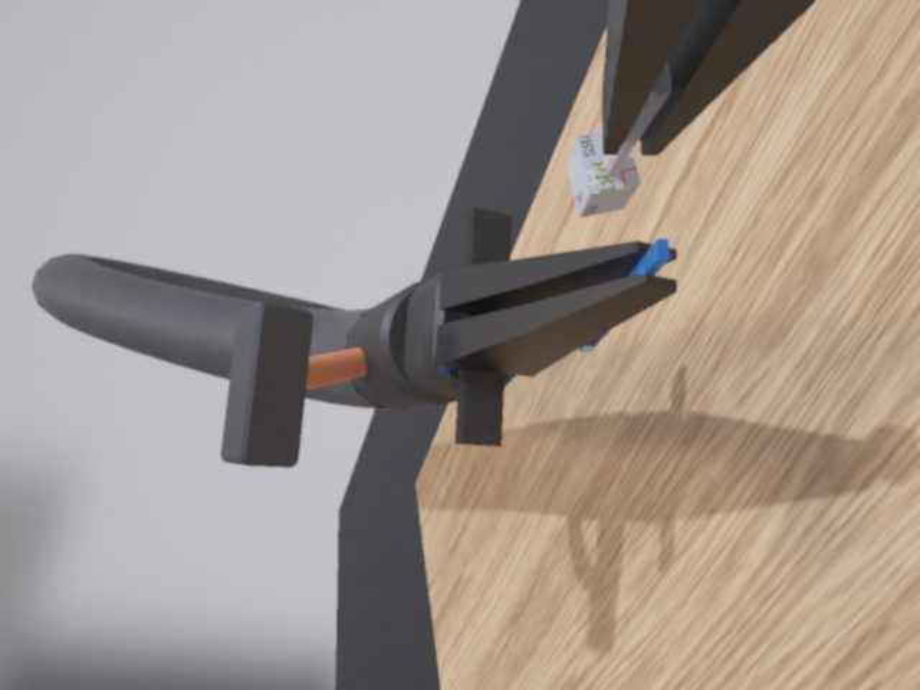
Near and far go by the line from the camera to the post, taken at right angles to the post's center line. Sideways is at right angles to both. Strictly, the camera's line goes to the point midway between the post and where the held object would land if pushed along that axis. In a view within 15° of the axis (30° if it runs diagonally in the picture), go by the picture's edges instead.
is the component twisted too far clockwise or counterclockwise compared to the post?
counterclockwise
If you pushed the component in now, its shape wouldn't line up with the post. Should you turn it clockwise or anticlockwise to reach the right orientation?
Turn it clockwise.
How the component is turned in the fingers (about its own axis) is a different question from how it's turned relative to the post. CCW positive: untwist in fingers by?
-14°
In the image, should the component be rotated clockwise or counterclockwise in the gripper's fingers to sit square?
clockwise
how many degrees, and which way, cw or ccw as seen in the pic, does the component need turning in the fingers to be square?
14° cw
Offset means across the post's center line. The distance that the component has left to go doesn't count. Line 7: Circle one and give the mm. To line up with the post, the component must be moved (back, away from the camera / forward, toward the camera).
Forward, toward the camera, 4 mm
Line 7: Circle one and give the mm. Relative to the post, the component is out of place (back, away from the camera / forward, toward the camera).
Back, away from the camera, 4 mm
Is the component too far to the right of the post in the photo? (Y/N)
N
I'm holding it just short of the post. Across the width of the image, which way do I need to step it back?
To the right.
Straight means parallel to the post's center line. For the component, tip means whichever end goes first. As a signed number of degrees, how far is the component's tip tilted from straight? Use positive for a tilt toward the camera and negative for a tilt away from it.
-3°
